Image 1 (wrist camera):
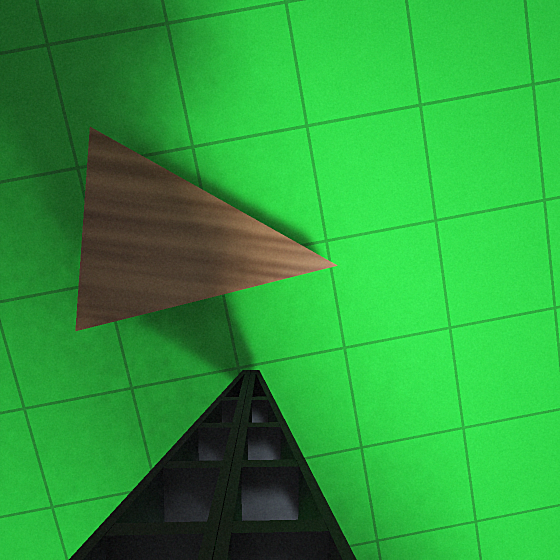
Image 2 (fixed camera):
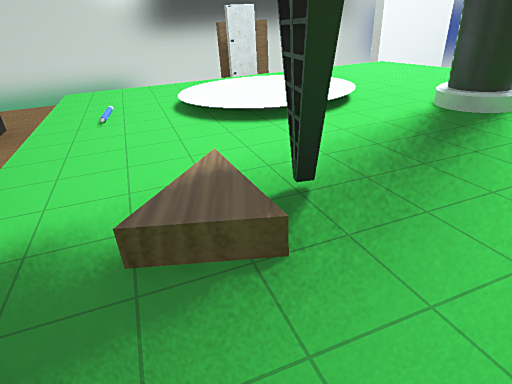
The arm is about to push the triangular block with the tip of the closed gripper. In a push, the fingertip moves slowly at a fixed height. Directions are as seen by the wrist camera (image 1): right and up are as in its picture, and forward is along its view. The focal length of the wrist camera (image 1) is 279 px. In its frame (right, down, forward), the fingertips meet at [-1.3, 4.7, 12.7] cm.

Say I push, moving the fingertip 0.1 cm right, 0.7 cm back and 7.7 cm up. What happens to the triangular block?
It slides, and turns counterclockwise by about 40° (seen from above).
